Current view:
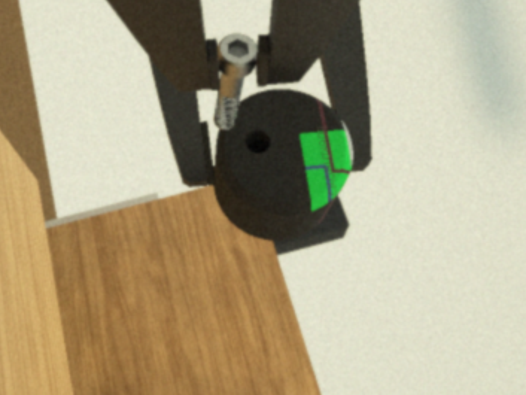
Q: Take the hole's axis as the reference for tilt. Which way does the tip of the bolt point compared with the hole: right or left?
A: Left
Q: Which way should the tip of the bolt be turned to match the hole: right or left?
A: Right
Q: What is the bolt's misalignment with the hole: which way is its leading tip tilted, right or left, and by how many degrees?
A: Left, 3 degrees
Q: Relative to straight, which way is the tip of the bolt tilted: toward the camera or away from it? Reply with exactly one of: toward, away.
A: toward
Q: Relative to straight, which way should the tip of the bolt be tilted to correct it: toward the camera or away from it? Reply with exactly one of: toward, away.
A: away
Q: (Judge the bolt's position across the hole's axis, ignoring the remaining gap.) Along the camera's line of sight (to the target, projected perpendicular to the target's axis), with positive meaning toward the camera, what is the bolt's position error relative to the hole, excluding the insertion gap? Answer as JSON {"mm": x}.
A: {"mm": -2}
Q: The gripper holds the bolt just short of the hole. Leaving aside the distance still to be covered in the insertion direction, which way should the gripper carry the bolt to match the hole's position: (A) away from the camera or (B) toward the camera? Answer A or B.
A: B
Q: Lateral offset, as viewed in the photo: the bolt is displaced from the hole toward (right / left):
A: Left
